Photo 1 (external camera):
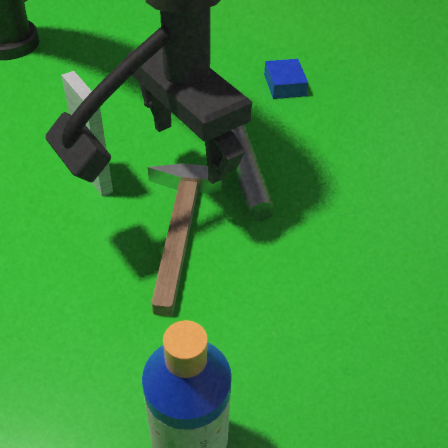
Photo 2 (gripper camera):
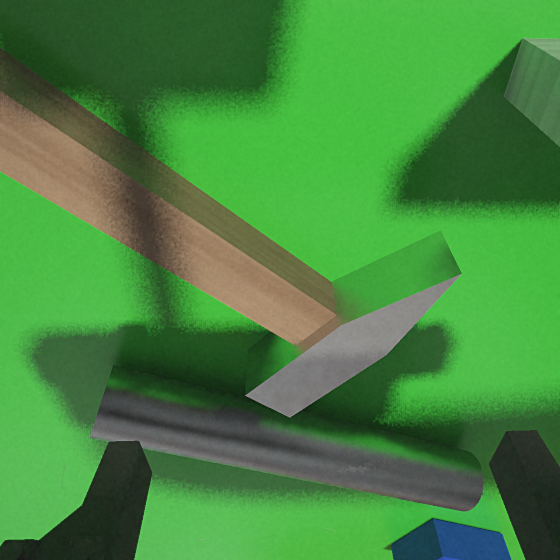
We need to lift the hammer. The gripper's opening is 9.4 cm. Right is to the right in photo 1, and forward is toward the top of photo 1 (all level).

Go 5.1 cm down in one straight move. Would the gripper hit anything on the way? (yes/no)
no
